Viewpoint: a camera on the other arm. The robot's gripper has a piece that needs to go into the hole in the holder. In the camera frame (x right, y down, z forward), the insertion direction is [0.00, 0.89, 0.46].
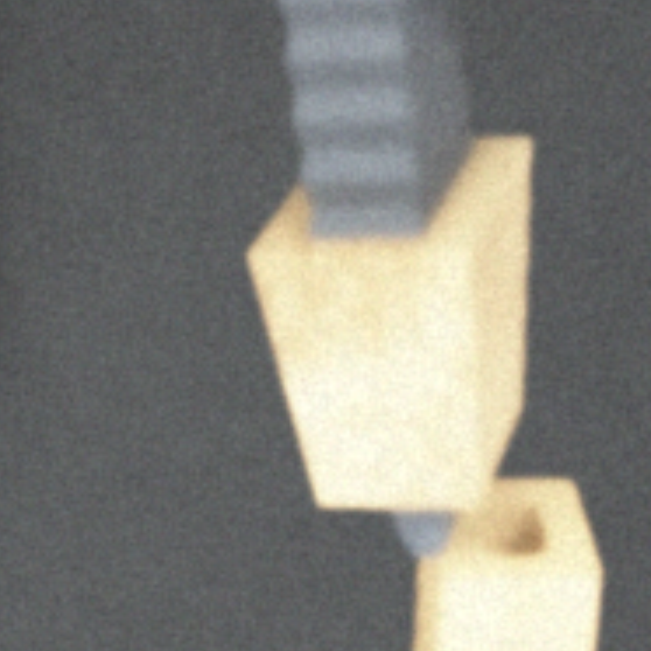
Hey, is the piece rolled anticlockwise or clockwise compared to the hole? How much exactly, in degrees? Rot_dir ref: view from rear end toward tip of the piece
17 deg clockwise
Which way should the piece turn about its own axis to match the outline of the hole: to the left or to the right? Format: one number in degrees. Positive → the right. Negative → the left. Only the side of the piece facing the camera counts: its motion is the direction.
17
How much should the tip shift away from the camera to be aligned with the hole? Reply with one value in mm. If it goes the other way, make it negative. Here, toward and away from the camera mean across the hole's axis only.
2.8
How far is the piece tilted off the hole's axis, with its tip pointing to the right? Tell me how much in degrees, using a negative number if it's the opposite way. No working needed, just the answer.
8
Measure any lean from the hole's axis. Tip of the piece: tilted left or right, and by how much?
Right by 8°
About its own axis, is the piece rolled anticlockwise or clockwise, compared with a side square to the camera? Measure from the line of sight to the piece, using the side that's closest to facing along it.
Clockwise
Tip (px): (432, 543)
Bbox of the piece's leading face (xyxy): [410, 528, 455, 559]
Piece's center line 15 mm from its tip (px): (401, 256)
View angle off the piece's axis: 62 deg
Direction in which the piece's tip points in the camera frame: [0.14, 0.88, 0.45]
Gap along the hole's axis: 0.3 mm
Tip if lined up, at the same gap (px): (509, 521)
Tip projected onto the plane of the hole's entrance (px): (432, 548)
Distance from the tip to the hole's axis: 4.6 mm
